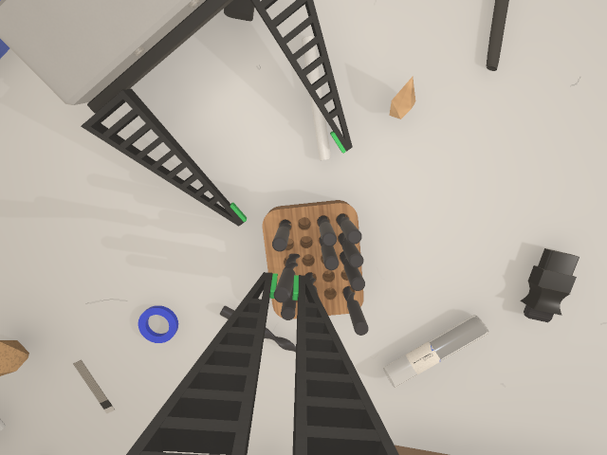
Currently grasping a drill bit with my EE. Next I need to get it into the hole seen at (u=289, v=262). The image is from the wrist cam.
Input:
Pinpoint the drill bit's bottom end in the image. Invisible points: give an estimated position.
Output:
(294, 255)
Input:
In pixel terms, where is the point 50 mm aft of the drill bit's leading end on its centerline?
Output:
(285, 284)
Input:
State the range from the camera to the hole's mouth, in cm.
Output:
20.7 cm
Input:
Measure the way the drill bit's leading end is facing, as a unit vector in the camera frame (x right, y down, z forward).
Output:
[0.06, -0.18, 0.98]
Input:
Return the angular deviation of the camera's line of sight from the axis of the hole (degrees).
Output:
17 degrees
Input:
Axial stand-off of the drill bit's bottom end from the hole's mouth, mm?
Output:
0 mm
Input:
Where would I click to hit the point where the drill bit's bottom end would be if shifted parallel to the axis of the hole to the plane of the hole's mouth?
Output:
(294, 255)
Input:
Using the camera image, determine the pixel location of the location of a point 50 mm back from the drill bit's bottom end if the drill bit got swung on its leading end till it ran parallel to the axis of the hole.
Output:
(291, 284)
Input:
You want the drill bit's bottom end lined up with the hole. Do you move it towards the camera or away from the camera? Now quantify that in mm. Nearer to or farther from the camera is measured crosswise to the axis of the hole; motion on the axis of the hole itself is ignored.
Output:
away, 5 mm
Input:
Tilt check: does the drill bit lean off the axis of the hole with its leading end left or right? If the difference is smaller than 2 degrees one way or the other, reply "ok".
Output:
right
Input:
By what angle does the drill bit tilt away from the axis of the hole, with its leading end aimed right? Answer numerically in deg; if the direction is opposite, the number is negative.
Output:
3
